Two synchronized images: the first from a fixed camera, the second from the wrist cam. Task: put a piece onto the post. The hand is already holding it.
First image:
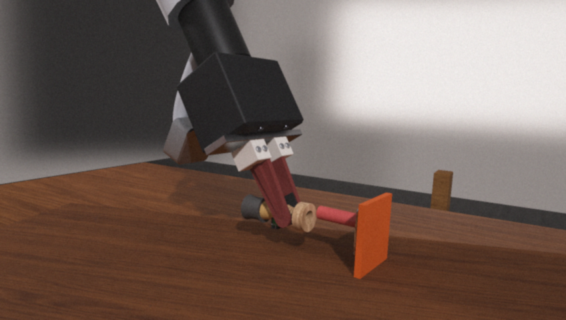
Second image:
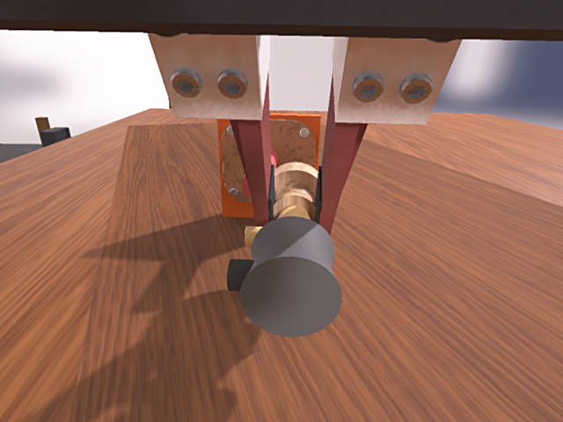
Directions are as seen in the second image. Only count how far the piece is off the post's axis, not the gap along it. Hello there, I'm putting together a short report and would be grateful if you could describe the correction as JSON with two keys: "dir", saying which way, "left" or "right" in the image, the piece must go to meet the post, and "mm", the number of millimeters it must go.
{"dir": "left", "mm": 14.7}
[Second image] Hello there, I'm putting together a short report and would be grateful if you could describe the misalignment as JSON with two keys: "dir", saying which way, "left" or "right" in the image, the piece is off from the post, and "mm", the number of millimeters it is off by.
{"dir": "right", "mm": 14.7}
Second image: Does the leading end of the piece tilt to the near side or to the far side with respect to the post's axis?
Near side
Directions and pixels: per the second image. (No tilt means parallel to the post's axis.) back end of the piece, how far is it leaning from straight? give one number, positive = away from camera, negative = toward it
+2°
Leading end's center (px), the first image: [309, 217]
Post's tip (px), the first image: [319, 212]
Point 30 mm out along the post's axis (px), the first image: [289, 205]
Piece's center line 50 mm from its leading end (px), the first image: [259, 208]
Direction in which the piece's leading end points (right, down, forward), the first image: [0.81, 0.08, -0.58]
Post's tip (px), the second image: [256, 185]
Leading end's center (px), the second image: [295, 191]
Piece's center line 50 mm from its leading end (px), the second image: [291, 268]
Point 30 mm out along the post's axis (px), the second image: [243, 217]
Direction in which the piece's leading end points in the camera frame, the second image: [0.05, -0.45, 0.89]
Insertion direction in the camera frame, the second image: [0.06, -0.41, 0.91]
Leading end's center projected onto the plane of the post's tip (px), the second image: [295, 190]
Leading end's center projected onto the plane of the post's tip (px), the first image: [310, 218]
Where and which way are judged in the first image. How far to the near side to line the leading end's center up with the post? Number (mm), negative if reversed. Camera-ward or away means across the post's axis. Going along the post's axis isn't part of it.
-13.4
